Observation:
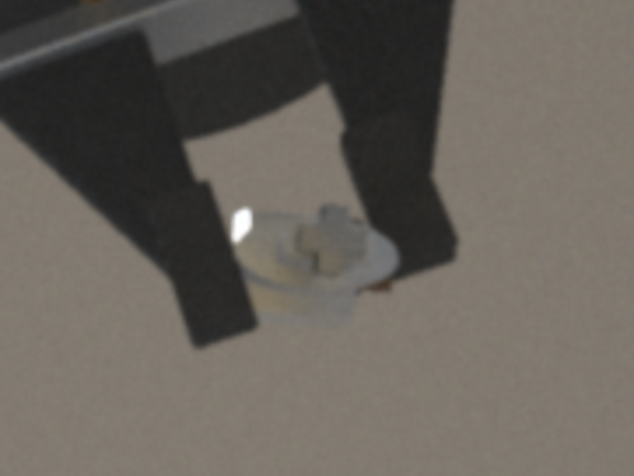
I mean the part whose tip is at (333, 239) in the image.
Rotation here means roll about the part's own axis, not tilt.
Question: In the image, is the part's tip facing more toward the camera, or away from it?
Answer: toward
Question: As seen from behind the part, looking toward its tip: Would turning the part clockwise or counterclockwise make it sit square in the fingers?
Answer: clockwise
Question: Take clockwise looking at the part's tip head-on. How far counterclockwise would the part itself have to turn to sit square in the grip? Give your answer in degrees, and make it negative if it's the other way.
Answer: 24
